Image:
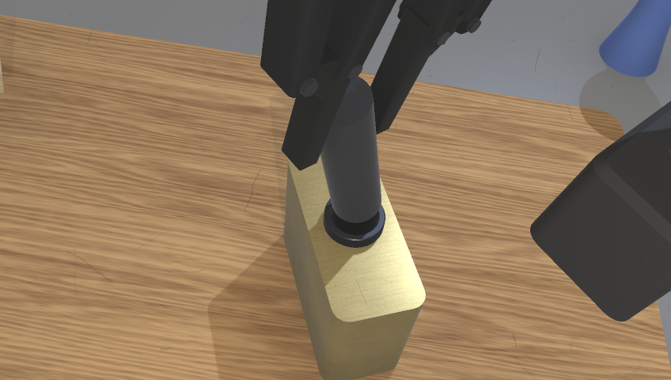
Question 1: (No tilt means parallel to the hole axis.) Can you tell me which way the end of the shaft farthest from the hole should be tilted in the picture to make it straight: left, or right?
Right
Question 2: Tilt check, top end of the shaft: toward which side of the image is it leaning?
Left
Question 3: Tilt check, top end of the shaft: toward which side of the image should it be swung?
Right
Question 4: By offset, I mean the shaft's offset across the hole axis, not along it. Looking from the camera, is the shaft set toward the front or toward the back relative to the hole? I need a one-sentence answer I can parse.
It is set toward the back.
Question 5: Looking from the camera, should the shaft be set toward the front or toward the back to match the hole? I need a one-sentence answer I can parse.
It should be set toward the front.
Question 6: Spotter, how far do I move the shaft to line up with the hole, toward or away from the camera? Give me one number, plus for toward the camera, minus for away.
+1.8 mm
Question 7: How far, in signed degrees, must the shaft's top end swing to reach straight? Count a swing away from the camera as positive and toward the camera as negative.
+11°
